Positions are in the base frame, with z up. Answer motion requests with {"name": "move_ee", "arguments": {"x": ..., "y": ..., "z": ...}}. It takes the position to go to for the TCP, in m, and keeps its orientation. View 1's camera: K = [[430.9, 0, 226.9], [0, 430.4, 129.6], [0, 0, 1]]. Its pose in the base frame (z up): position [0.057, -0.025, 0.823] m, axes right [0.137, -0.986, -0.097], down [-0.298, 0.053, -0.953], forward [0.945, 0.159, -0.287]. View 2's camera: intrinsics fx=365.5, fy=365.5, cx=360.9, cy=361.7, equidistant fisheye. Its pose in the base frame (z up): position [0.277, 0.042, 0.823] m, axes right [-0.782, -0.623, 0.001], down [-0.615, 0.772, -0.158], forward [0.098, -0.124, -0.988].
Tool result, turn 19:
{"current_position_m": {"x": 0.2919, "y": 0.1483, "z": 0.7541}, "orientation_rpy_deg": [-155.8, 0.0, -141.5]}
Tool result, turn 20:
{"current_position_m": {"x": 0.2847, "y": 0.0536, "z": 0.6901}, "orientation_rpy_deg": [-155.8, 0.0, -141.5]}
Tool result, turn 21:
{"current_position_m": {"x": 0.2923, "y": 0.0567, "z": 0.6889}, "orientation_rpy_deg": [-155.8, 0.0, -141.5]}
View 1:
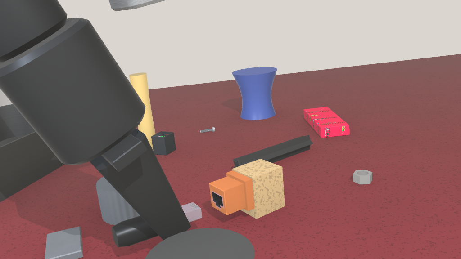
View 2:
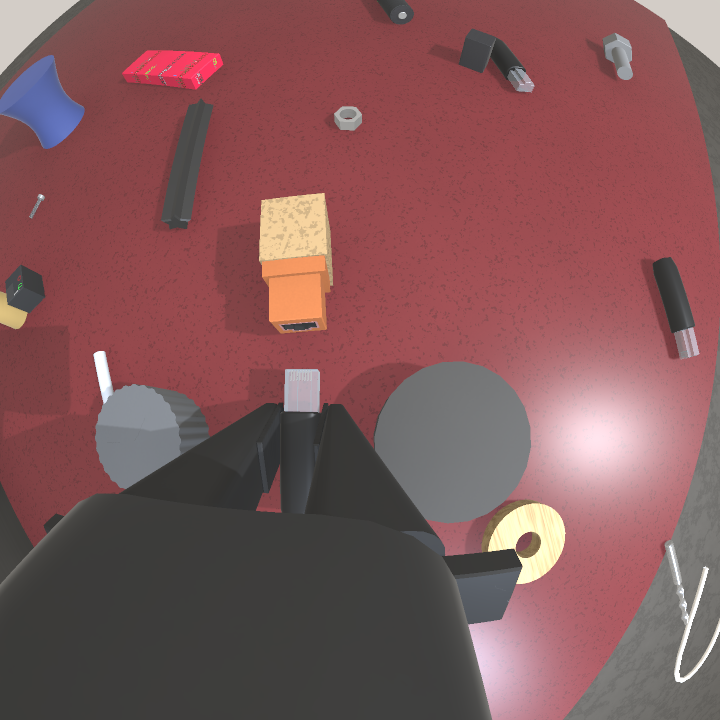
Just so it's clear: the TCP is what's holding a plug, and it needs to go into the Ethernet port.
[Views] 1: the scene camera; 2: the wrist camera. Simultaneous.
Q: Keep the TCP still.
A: {"name": "move_ee", "arguments": {"x": 0.2923, "y": 0.0567, "z": 0.6889}}
